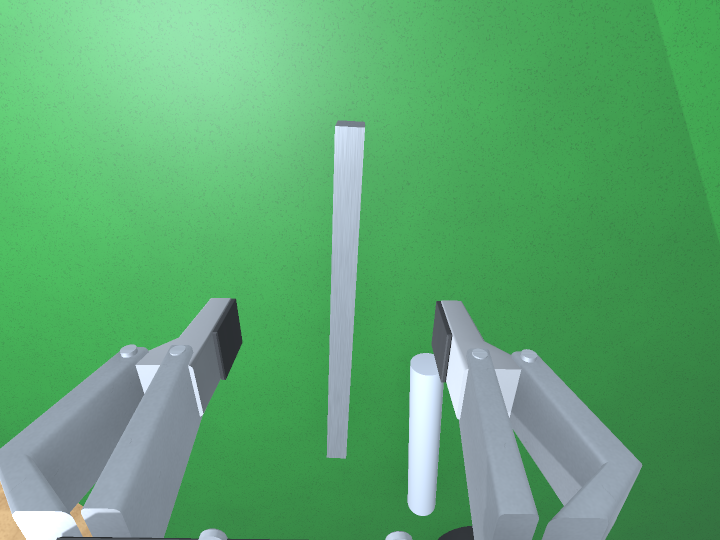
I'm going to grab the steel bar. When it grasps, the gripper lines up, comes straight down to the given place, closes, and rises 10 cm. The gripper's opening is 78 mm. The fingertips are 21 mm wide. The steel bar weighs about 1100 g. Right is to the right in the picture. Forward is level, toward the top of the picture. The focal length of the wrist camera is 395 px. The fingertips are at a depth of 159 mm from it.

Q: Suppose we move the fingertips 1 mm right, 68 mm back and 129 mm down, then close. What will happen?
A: It's held firmly, and lifts cleanly.
